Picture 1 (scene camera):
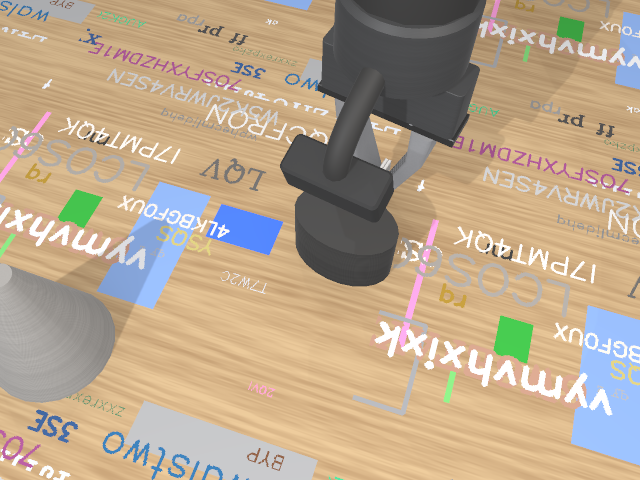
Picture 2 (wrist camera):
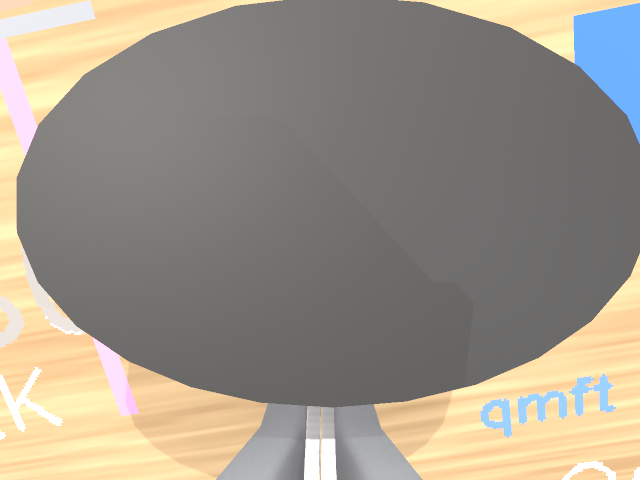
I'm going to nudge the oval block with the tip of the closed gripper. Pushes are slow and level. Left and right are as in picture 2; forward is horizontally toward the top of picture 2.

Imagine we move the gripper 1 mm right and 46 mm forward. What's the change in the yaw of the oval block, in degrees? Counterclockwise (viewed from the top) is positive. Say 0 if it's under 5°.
0

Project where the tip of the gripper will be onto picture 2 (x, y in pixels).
(329, 182)

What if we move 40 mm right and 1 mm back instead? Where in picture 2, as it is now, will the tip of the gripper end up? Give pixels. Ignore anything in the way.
(512, 410)
